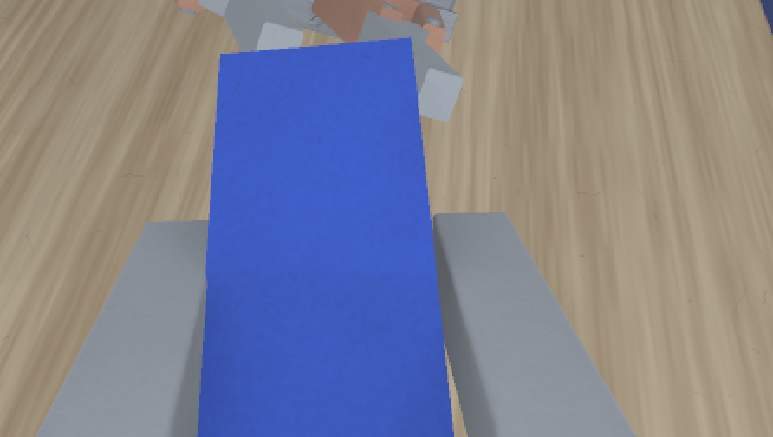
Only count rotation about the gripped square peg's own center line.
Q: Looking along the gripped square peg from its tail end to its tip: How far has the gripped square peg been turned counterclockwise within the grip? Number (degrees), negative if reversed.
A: 6
